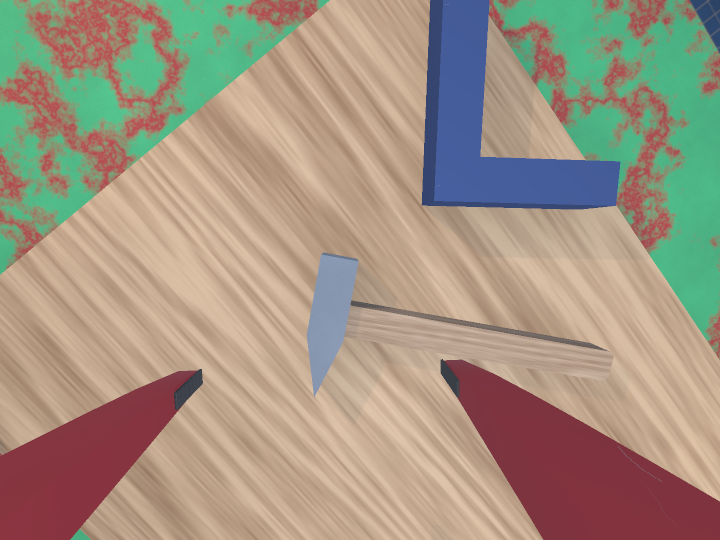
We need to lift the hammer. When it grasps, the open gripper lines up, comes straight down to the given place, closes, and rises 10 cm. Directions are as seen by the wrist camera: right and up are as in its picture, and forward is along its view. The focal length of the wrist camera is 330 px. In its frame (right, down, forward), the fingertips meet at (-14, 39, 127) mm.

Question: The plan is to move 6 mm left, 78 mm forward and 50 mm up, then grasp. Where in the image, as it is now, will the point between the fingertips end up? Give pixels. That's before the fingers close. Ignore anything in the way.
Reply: (326, 252)

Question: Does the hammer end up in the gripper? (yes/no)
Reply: no

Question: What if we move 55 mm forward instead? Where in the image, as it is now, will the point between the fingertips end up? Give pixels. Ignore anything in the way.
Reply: (334, 340)

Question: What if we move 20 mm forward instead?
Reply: (328, 357)
